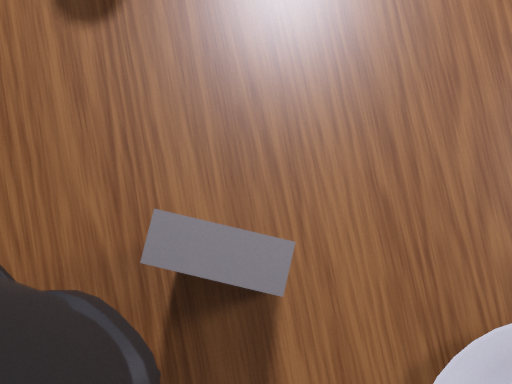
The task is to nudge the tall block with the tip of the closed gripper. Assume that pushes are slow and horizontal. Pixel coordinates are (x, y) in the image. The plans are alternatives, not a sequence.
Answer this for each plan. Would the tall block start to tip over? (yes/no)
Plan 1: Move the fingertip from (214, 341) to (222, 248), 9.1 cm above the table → yes
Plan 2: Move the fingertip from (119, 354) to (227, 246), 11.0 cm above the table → yes
